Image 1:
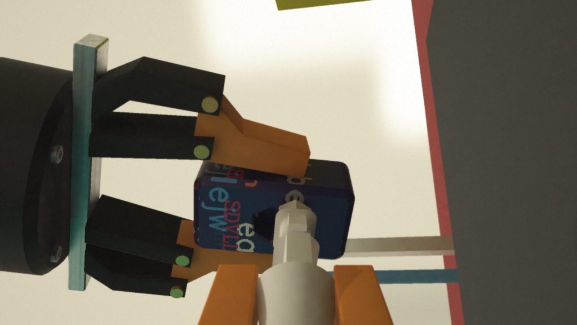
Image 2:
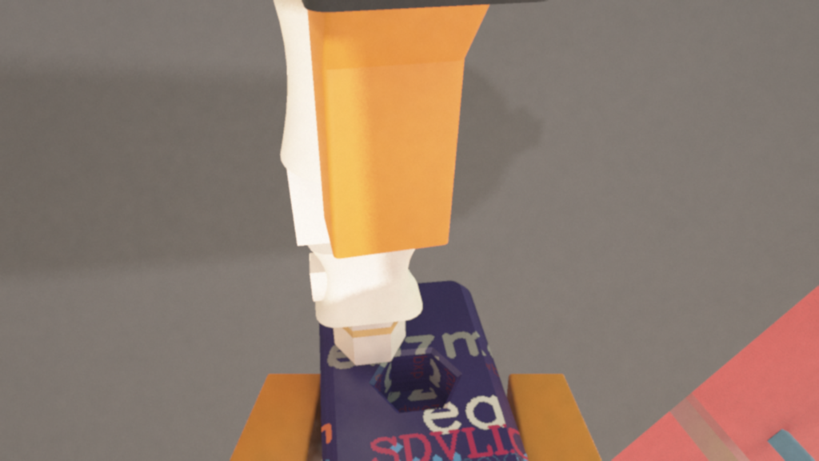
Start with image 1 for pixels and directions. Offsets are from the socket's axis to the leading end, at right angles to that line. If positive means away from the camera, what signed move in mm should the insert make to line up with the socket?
+6.2 mm
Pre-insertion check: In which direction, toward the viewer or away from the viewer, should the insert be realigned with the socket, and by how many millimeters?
Away from the viewer, 6.2 mm
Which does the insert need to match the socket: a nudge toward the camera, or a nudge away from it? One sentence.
It needs a nudge away from the camera.
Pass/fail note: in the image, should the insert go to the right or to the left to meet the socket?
To the left
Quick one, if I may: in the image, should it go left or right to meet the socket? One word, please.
left
